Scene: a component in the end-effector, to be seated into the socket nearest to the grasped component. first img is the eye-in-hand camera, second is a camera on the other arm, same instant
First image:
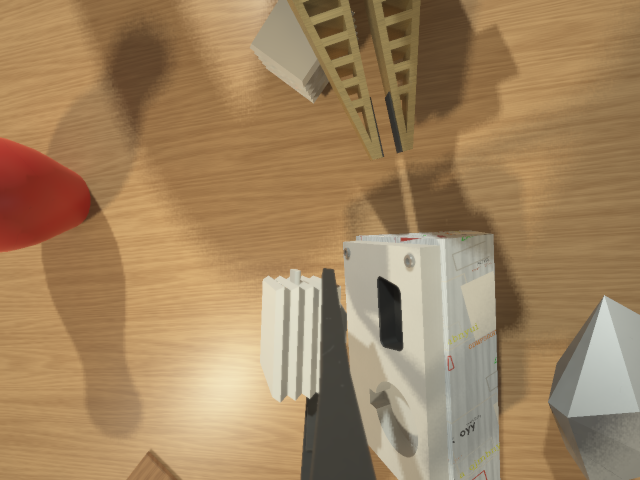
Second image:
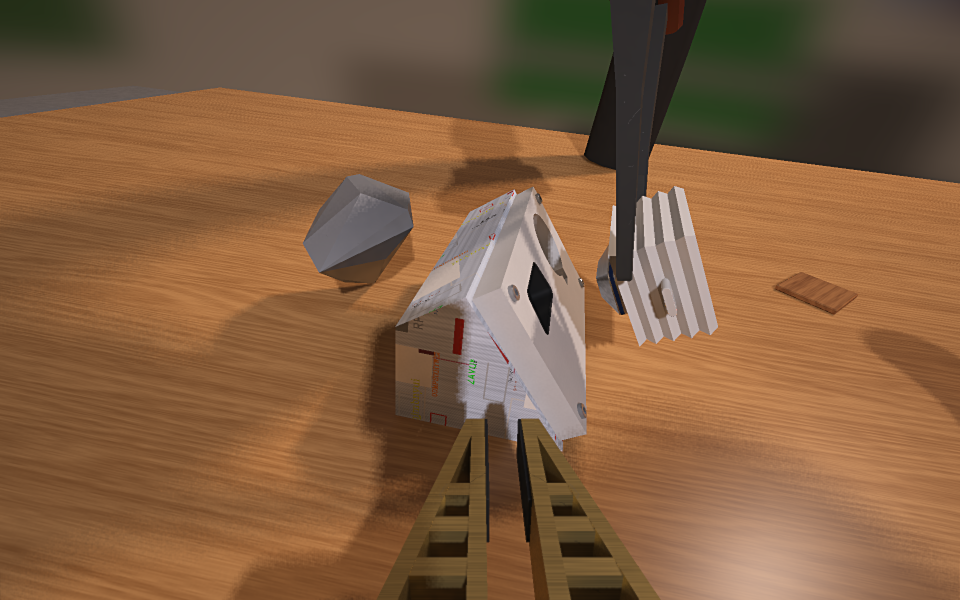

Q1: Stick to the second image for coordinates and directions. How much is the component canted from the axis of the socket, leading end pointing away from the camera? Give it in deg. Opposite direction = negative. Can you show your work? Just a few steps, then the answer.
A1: If it were straight, the component would be seen about 82° from end-on
It's seen about 79° from end-on
Its back end leans 82 - 79 = 3° nearer to the camera, so its leading end points further from the camera
Final answer: 3
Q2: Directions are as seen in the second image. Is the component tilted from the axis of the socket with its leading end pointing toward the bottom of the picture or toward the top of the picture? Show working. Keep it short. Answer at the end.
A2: Leading end at (600, 278)
30 mm back along its center line: (691, 256)
If it were straight, that would be at (687, 244)
The difference has a component of 12.2 px toward the bottom of the picture
At about 3.06 px/mm, that's 12.2 / 3.06 = 4.0 mm
Its back end leans asin(4.0 / 30) = 8° that way, so its leading end points toward the top of the picture
Final answer: Up
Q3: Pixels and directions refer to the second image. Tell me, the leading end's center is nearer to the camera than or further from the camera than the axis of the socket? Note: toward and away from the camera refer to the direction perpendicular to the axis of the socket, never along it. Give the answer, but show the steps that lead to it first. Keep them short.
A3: The second image: leading end at (600, 278), socket at (540, 294)
The first image: leading end at (343, 326), socket at (389, 315)
Let g be the gap along the axis, d the offset away from the second image's camera, and s the offset downward in the second image
s ≈ 2.2 mm
In the second image it looks 21.7 mm out along the axis: 0.96 g + 0.27 d = 21.7
In the first image it looks 0.7 mm across the axis (down is positive): 0.69 d - 0.72 s = 0.7
Solving: g = 21.7 mm, d = 3.3 mm
Final answer: Further
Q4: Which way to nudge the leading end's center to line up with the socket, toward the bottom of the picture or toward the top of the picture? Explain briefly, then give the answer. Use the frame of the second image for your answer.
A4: Leading end at (600, 278), socket at (540, 294)
Gap along the axis ≈ 21.6 mm
Pushed straight in, it lands at (545, 299)
Its miss has a component of 6.0 px toward the bottom of the picture
Scale that way ≈ 2.69 px/mm
Offset = 6.0 / 2.69 = 2.2 mm
Final answer: Up
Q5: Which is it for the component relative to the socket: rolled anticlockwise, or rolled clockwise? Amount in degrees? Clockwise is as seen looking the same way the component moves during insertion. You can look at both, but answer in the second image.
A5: Anticlockwise, 2 degrees
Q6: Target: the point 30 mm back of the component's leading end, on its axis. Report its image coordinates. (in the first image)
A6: (273, 330)
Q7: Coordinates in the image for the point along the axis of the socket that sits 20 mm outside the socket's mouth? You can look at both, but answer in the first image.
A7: (350, 323)
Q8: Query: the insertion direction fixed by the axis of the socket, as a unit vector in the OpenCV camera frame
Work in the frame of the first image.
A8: [0.91, -0.08, 0.40]
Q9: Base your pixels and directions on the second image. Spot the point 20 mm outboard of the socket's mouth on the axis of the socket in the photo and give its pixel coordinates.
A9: (592, 274)
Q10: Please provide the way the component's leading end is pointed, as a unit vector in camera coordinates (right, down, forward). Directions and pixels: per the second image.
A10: [-0.87, 0.22, 0.45]
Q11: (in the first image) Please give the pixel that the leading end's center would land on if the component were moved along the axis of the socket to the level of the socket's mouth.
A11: (385, 317)
